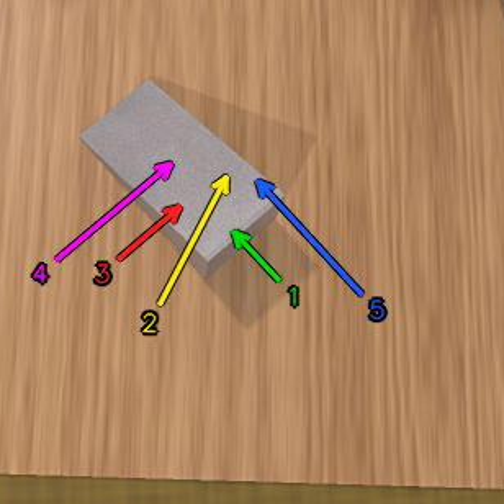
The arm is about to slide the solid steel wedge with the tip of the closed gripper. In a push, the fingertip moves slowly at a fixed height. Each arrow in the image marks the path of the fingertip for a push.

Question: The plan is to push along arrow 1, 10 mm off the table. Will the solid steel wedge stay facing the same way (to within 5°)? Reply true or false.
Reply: true
